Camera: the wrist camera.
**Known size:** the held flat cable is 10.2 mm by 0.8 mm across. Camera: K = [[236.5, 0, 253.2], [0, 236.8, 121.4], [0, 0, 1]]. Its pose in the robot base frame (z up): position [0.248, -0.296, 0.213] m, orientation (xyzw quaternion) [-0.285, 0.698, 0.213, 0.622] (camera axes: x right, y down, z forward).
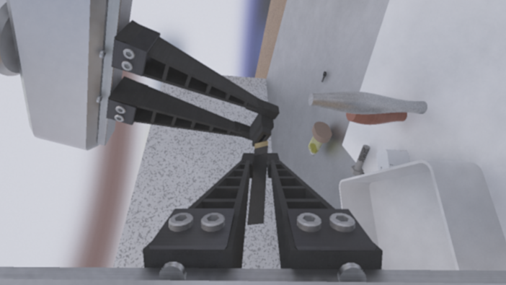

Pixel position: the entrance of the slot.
(261, 140)
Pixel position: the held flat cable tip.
(261, 142)
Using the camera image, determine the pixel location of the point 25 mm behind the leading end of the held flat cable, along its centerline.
(259, 174)
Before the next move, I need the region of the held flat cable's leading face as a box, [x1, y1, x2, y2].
[254, 140, 268, 144]
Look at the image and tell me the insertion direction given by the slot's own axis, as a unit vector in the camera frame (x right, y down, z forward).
[0.01, -0.66, 0.75]
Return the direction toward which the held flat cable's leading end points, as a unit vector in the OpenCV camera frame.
[0.08, -0.75, 0.66]
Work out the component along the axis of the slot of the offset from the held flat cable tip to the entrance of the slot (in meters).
0.0023
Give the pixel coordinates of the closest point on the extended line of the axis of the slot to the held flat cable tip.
(261, 142)
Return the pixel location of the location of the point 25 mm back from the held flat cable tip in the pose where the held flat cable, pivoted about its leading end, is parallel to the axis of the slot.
(261, 171)
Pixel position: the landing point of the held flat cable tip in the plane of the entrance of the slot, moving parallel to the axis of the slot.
(261, 140)
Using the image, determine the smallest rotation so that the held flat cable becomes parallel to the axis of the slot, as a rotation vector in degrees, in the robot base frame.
[1, -3, 8]
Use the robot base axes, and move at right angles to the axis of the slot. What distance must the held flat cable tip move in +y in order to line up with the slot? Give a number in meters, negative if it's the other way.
0.0001
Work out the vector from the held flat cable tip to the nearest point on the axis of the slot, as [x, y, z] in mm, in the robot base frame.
[0.0, 0.1, -0.1]
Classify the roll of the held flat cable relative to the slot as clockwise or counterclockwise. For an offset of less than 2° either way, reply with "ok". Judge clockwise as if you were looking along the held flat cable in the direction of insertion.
Clockwise
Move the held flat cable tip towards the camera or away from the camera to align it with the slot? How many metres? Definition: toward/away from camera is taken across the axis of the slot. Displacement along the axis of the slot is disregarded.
0.0001 m away
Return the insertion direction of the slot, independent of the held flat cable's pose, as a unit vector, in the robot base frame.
[1.00, 0.00, -0.08]
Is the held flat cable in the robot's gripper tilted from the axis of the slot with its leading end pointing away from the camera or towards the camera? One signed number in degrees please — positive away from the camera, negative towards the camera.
-8
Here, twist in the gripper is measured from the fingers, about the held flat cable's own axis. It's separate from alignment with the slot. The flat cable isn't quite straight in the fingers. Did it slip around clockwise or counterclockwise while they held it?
It slipped around counterclockwise, 27 degrees.
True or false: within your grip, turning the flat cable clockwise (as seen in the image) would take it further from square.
False
